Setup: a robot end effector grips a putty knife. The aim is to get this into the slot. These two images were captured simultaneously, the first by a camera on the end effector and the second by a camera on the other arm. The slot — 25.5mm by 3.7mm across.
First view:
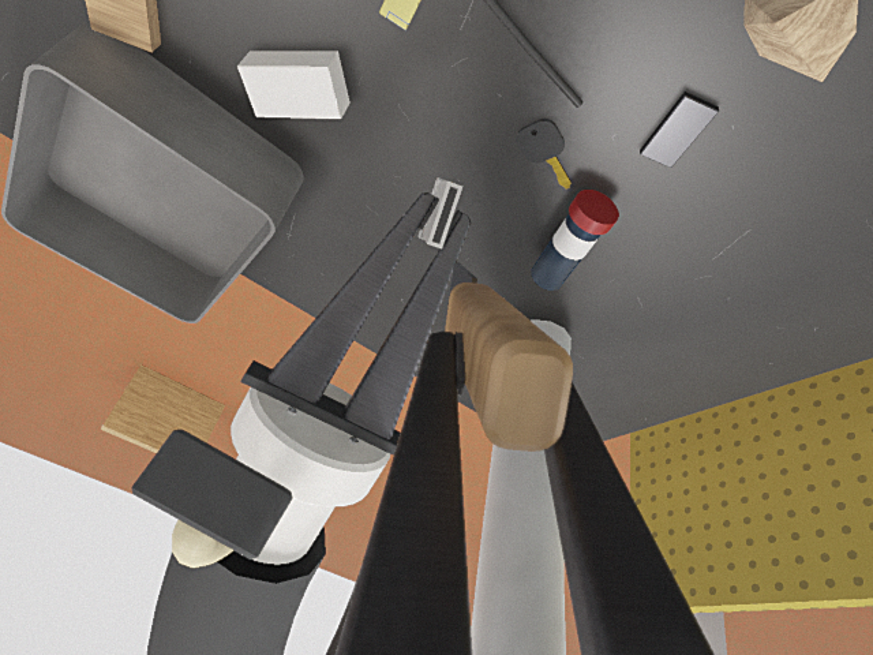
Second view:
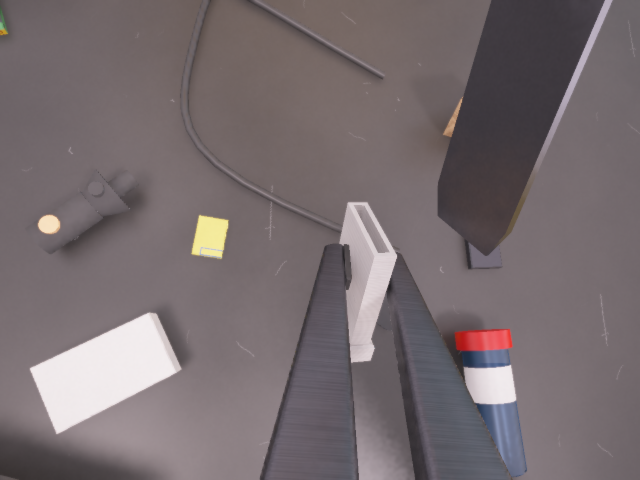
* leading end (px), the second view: [461, 234]
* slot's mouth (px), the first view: [444, 215]
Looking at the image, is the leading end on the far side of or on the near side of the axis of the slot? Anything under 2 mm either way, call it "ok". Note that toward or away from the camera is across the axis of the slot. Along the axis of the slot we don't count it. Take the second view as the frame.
near side
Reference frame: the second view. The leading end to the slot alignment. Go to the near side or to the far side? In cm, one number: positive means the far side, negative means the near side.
1.77
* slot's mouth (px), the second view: [370, 227]
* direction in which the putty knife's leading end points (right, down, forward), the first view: [-0.07, -0.20, 0.98]
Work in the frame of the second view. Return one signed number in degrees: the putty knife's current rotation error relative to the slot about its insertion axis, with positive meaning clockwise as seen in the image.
-11
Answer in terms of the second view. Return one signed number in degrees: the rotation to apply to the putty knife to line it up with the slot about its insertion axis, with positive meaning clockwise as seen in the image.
11
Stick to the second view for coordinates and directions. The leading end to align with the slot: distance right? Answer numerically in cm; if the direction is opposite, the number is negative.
-2.36
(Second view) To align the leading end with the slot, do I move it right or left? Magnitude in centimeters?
left, 2.36 cm
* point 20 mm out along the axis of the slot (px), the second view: [385, 169]
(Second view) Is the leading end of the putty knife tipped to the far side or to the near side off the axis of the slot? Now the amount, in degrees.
near side, 1 deg
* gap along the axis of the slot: 1.71 cm
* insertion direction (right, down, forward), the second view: [-0.14, 0.80, 0.58]
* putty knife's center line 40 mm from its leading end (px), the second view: [523, 58]
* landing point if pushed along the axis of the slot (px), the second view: [439, 286]
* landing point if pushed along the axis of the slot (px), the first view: [447, 281]
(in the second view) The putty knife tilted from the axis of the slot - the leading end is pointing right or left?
right
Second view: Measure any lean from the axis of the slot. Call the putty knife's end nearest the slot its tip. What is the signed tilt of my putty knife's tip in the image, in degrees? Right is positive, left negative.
2°
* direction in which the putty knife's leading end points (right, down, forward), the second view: [-0.10, 0.82, 0.56]
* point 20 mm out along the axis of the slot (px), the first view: [449, 218]
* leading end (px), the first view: [451, 288]
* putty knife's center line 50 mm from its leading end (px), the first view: [465, 307]
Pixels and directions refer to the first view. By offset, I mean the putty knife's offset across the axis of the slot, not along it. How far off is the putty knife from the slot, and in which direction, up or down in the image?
29.5 mm down
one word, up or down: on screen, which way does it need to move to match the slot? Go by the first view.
up
